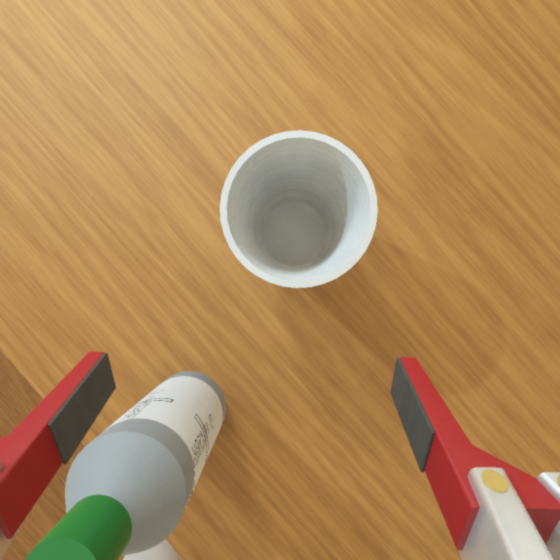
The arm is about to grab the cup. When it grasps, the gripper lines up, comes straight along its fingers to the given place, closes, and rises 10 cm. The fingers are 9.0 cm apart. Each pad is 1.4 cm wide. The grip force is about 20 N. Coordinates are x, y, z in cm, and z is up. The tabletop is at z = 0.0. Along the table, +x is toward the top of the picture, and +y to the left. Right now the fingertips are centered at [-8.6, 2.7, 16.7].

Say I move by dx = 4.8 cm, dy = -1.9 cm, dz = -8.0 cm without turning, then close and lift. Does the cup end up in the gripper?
Yes.
